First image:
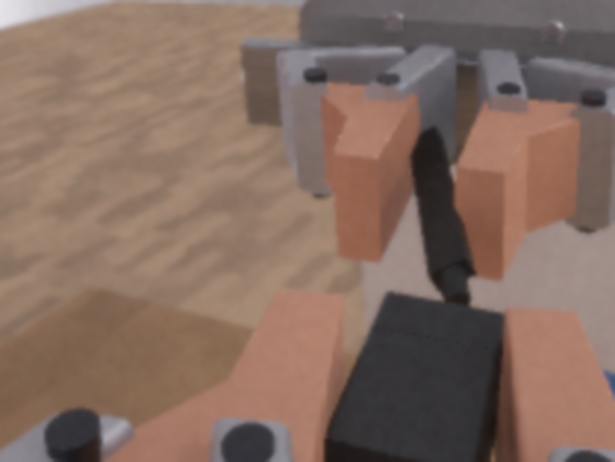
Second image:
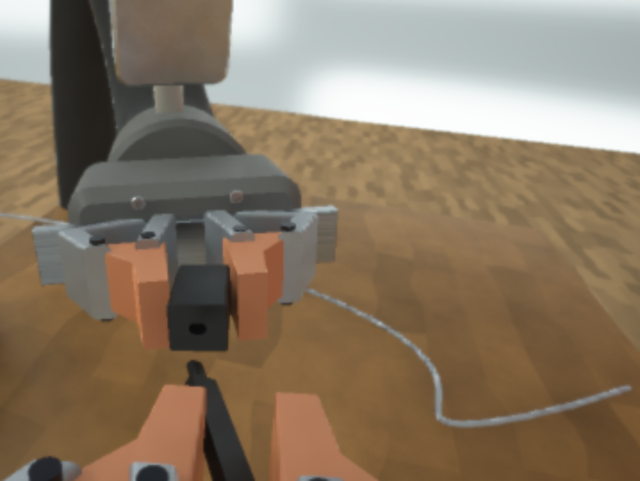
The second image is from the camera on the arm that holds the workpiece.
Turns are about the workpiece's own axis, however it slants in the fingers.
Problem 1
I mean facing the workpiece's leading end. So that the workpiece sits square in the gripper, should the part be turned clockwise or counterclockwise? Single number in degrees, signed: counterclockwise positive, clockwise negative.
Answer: -27
